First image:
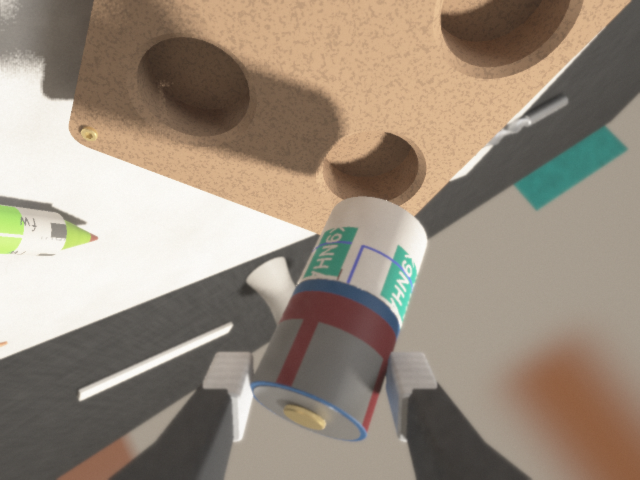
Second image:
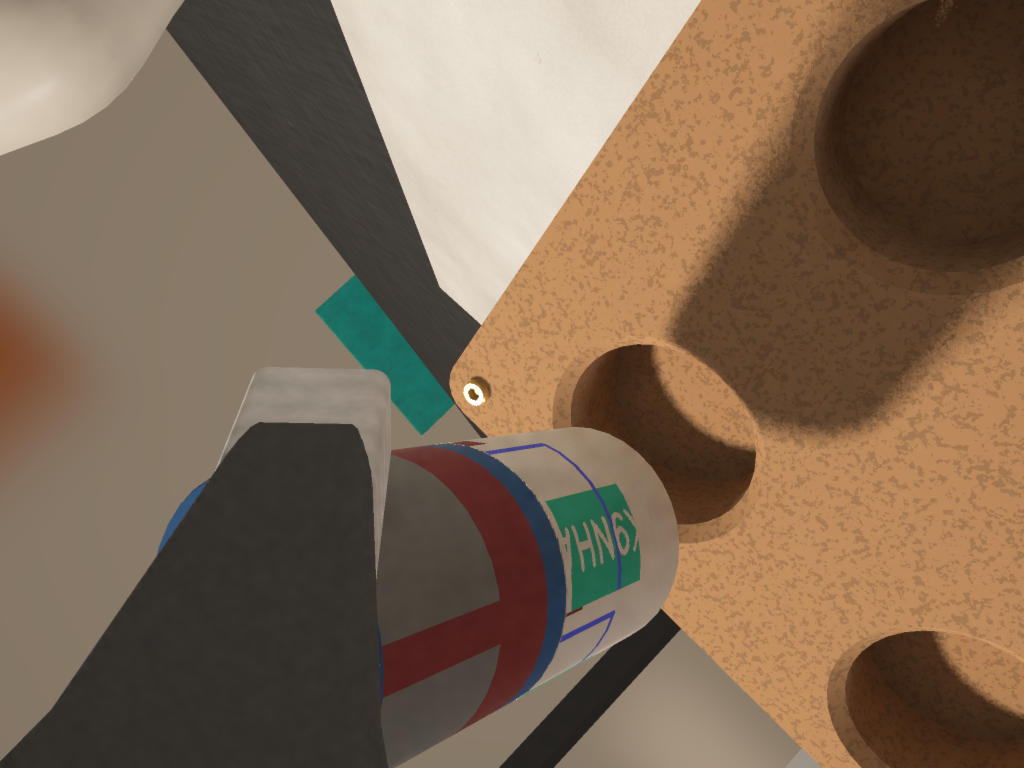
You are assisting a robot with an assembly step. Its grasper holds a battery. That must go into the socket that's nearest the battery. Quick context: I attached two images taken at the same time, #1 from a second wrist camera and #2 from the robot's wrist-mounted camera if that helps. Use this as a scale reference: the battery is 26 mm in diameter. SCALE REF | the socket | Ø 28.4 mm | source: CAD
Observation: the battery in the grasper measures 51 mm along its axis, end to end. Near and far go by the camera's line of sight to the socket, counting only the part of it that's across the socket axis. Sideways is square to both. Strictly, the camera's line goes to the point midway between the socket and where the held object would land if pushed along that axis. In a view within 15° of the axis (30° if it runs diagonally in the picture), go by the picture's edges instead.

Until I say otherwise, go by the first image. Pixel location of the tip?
[377, 230]

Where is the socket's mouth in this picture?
[370, 175]

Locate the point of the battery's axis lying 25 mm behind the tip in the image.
[345, 311]

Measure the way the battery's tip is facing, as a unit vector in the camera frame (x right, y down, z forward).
[0.36, -0.76, 0.54]

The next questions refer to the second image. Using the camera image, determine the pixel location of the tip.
[580, 534]

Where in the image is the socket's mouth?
[652, 443]

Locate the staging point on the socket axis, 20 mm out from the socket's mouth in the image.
[584, 515]

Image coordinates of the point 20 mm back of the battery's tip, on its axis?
[483, 566]

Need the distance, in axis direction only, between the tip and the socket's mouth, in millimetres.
23.6

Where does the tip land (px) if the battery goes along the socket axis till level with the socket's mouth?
[661, 447]

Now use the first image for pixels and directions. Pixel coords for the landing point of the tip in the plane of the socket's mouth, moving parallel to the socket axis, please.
[371, 171]

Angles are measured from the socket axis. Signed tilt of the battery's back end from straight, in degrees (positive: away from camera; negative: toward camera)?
+2°

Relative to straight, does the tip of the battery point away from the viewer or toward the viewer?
toward

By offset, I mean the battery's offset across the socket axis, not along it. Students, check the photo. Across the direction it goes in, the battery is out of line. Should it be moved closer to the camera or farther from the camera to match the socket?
Farther

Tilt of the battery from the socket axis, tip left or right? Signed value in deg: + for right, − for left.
22

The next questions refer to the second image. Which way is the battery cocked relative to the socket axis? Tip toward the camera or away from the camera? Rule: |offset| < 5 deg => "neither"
Away

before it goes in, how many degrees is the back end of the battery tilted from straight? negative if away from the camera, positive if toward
+16°
